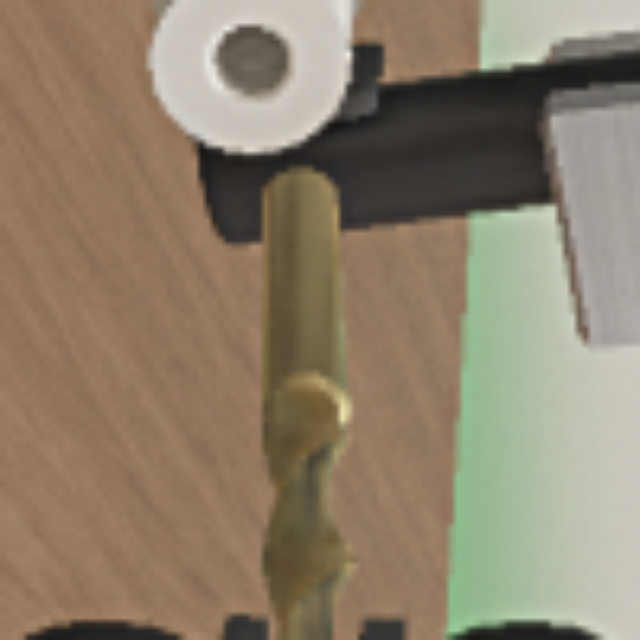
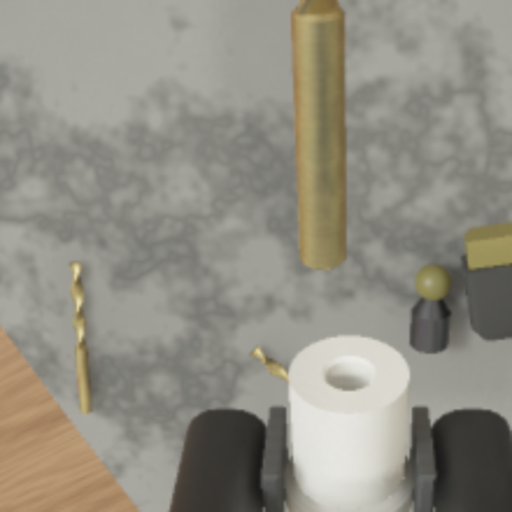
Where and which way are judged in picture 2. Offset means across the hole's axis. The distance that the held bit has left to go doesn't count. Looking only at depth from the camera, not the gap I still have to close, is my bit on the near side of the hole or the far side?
It's on the near side.
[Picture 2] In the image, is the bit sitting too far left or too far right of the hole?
Left
